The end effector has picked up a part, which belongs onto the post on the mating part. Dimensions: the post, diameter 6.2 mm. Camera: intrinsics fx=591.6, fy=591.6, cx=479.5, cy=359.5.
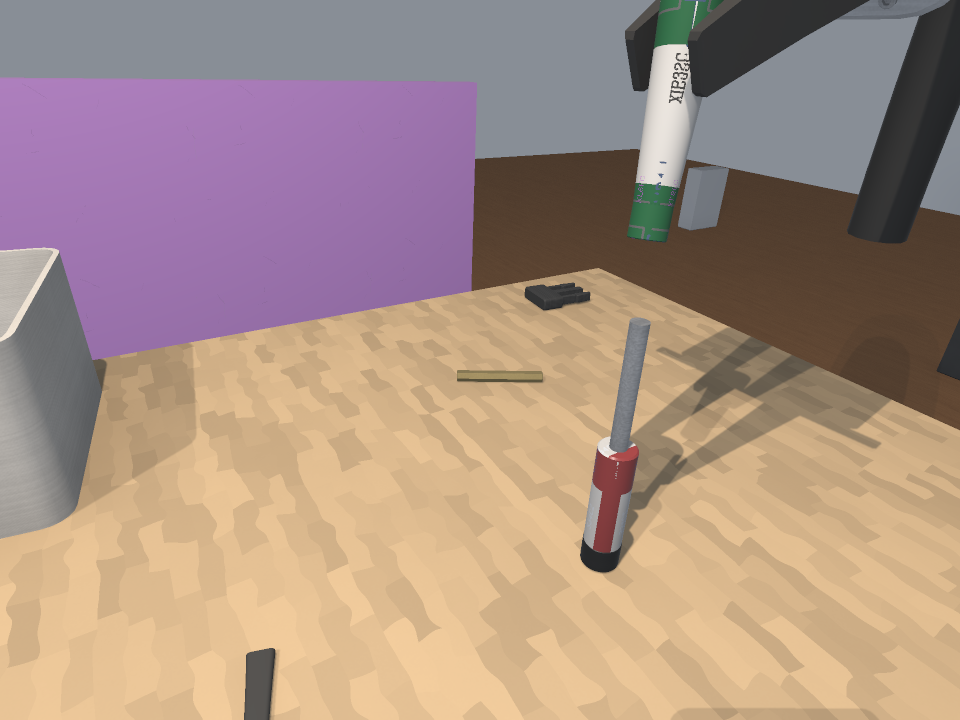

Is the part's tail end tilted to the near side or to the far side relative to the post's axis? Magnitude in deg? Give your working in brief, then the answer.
If it were straight, the part would be seen about 75° from end-on
It's seen about 87° from end-on
Its tail end leans 87 - 75 = 12° to the far side, so its leading end points to the near side
Final answer: far side, 12 degrees

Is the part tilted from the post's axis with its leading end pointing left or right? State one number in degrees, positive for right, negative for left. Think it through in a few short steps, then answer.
Leading end at (646, 239)
50 mm back along its center line: (684, 47)
If it were straight, that would be at (679, 41)
The difference has a component of 5.2 px right
At about 4.08 px/mm, that's 5.2 / 4.08 = 1.3 mm
Its tail end leans asin(1.3 / 50) = 1° that way, so its leading end points left
Final answer: -1
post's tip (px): (640, 321)
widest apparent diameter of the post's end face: 21 px
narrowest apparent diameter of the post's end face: 8 px
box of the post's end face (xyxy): [629, 317, 650, 325]
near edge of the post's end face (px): (639, 325)
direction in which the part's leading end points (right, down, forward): [-0.12, 0.95, 0.28]
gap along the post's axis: 25.0 mm
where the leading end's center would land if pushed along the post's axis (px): (633, 319)
